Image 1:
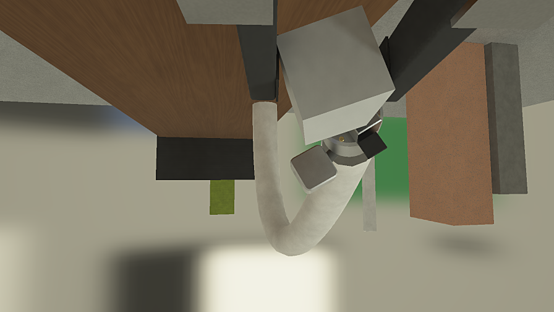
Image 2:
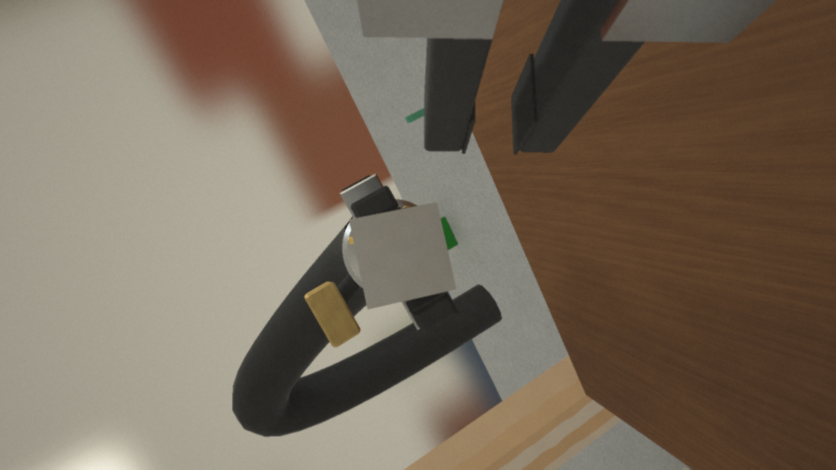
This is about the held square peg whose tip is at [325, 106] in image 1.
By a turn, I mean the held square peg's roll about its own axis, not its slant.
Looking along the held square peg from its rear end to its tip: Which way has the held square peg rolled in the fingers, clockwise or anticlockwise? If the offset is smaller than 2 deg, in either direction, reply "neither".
anticlockwise
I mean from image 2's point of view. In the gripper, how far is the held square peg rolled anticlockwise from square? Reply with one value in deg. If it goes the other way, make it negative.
-18
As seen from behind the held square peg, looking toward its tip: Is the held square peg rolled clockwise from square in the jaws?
no
